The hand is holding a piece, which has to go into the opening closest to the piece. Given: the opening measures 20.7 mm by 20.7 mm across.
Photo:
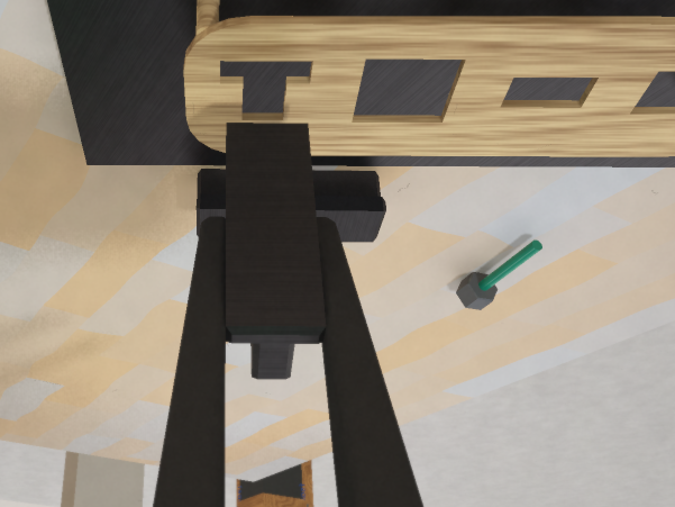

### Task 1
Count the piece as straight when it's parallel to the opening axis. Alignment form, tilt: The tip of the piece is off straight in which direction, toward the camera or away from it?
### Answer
The tip is off straight by 9.3° away from the camera.

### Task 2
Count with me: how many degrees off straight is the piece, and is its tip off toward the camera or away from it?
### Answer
9.3 degrees, away from the camera.

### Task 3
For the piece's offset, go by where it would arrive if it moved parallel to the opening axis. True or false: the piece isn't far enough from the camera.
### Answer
False

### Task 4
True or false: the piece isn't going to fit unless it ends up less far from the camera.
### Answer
True

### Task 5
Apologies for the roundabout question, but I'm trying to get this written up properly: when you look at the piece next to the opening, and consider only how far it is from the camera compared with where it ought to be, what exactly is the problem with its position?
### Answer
It's too far from the camera
